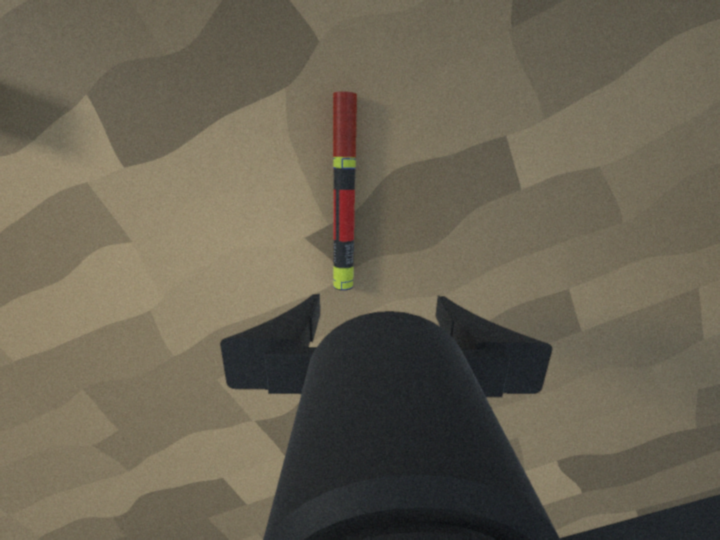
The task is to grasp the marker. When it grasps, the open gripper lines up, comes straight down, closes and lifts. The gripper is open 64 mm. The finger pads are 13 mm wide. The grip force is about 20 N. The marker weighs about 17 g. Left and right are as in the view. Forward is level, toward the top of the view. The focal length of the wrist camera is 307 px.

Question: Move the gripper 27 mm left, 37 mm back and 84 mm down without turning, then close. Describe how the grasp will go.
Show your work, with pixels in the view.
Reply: Open fingertips: [303, 300] and [378, 301]
Their height above the table: 4 mm
Way in: clear.
Between the pads: nothing. They close 8 mm to the side of it.
Answer: The fingers miss it, and close on air.
